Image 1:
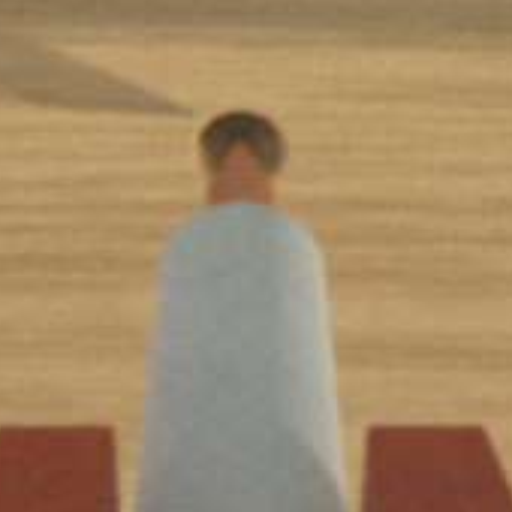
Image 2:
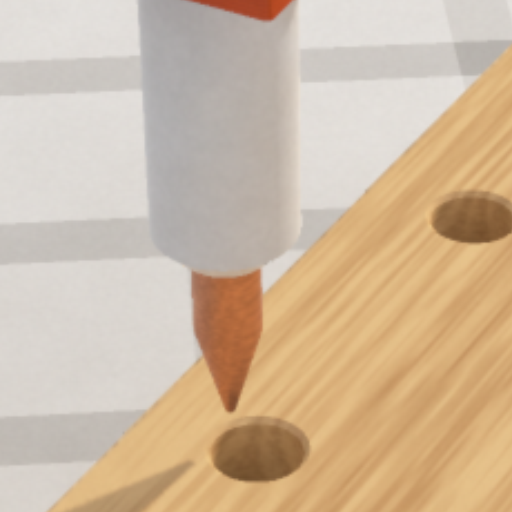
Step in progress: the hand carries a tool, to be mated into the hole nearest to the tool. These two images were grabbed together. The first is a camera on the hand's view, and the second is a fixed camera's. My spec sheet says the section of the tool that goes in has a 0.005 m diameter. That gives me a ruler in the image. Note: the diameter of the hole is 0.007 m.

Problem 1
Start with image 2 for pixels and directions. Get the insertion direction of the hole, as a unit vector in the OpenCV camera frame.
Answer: [0.00, 0.77, 0.64]
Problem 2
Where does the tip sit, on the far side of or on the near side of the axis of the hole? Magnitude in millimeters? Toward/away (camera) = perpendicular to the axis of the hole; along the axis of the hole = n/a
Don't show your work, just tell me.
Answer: 1.2 mm to the far side
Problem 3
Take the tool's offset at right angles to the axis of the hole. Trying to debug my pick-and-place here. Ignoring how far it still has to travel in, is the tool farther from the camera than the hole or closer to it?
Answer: Farther
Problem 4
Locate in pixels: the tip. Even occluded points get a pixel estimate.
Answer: (230, 409)
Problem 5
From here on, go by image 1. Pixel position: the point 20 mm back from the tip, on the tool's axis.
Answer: (240, 307)
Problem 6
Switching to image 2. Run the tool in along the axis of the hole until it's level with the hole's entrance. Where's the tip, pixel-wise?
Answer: (231, 439)
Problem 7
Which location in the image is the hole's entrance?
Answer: (257, 448)
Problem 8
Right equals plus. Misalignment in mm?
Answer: -1.9 mm
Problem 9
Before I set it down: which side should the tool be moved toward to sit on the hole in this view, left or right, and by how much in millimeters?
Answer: Right, 1.9 millimeters
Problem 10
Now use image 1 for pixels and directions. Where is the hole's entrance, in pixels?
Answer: (239, 151)
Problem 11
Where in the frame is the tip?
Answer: (240, 144)
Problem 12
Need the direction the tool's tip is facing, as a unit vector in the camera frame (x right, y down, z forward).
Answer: [0.00, -0.44, 0.90]
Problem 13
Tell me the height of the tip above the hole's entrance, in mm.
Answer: 2.8
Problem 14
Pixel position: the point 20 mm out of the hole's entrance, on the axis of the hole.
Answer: (243, 308)
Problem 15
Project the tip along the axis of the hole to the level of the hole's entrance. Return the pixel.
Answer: (240, 127)
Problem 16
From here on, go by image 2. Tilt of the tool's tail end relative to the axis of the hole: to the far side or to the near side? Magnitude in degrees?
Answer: 1° to the near side
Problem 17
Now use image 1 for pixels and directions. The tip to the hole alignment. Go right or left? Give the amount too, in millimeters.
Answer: 0.1 mm left
